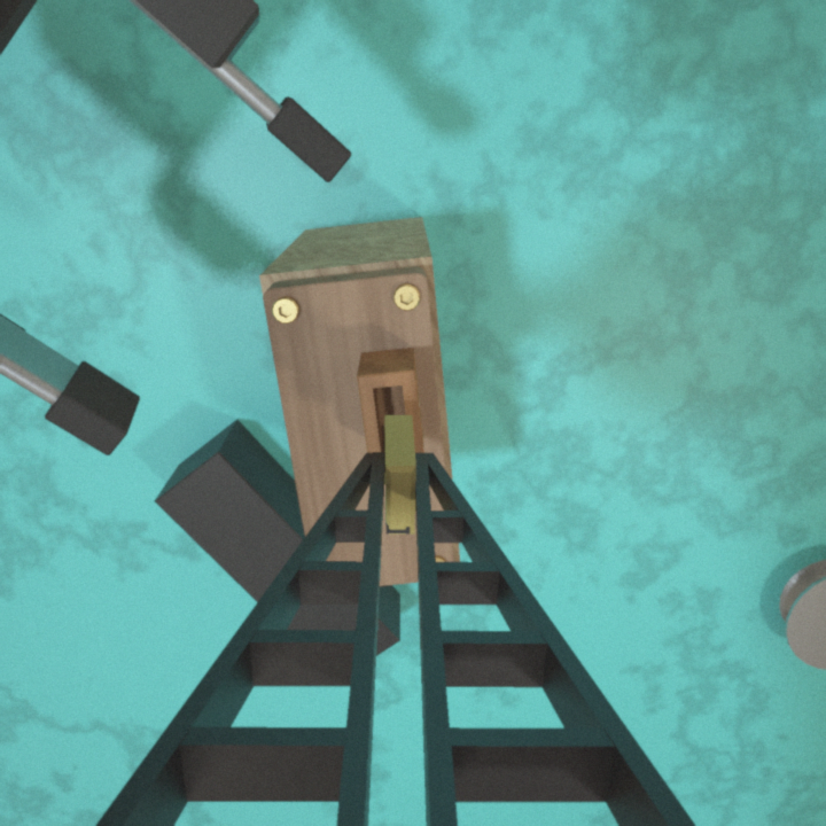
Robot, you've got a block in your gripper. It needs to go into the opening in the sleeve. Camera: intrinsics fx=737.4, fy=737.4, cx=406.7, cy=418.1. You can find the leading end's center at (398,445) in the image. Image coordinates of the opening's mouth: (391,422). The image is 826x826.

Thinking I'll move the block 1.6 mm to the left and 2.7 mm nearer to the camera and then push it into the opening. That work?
Not yet. Tilt the block's back end 9° nearer to the camera, pivoting on its leading end. Turn it 7° anticlockwise, as seen from its back end. Then make that move, and slide it straight in.
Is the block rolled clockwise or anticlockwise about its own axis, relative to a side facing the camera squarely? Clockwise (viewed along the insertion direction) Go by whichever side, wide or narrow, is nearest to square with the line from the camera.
Clockwise
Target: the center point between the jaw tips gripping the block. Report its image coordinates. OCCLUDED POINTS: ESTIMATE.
(399,460)
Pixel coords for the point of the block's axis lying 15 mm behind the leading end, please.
(399,483)
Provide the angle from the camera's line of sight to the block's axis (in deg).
32
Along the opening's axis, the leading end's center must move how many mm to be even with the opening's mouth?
7.6 mm
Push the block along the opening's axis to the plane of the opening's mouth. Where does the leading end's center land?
(398,433)
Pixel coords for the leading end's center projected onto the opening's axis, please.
(391,434)
